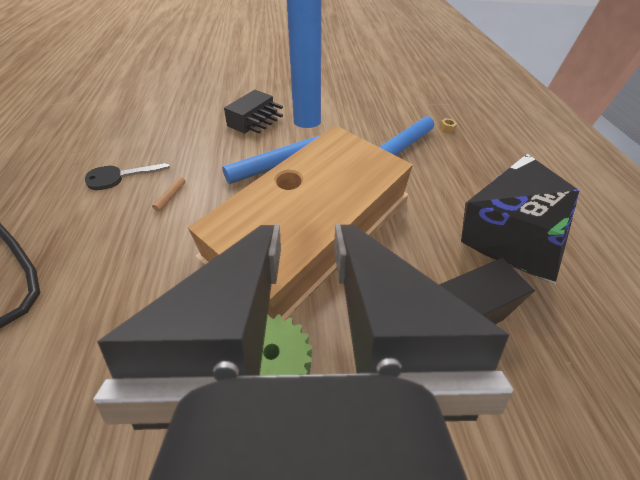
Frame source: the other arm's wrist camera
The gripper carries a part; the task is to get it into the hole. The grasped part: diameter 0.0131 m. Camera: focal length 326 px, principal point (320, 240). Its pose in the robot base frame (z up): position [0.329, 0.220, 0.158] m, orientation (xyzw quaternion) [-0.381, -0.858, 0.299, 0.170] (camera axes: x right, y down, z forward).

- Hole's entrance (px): (288, 179)
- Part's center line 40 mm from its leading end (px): (304, 22)
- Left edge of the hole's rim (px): (275, 180)
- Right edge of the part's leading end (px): (320, 121)
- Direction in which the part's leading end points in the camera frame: [0.00, 0.72, 0.70]
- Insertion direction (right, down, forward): [-0.01, 0.60, 0.80]
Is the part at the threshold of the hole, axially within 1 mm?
No
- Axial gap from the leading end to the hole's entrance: 44 mm
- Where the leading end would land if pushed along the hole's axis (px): (308, 189)
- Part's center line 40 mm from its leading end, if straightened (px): (305, 27)
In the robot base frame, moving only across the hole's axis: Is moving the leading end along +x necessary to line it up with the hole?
Yes
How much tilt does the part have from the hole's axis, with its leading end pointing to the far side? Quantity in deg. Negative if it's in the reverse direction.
-9
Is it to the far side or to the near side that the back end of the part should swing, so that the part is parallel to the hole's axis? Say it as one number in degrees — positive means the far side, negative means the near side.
-9
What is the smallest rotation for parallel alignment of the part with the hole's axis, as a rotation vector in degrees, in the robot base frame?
[-6, 6, 0]
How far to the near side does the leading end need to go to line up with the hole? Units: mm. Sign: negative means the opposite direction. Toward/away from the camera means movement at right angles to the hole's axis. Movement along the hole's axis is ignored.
-9
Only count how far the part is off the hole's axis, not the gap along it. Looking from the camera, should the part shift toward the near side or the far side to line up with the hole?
Far side
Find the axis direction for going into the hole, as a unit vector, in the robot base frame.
[-0.07, 0.00, -1.00]
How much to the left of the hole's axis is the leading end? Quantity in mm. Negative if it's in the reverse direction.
-11
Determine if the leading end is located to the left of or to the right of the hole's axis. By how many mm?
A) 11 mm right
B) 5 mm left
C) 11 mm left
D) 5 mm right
A
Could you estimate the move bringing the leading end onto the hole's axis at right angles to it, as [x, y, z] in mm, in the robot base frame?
[1.8, -14.4, -0.1]
